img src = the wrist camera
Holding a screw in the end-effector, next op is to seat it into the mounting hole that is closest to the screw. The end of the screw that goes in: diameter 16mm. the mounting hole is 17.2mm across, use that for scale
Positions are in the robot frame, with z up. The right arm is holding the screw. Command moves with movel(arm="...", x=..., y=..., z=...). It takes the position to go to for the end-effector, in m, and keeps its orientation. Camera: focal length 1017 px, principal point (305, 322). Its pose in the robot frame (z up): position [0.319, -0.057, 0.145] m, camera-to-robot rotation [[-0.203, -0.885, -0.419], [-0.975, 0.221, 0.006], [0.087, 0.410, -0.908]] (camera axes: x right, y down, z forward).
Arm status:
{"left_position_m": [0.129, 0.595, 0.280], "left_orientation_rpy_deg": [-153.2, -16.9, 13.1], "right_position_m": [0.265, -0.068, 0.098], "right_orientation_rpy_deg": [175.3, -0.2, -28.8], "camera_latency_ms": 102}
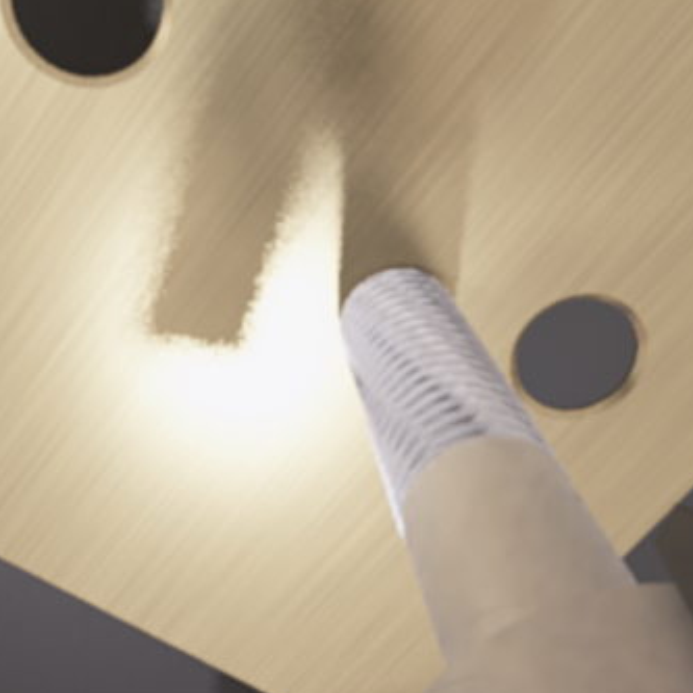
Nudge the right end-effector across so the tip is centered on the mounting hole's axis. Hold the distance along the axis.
movel(arm="right", x=0.253, y=-0.092, z=0.098)
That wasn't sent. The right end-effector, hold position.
movel(arm="right", x=0.265, y=-0.068, z=0.098)
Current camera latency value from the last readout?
102 ms
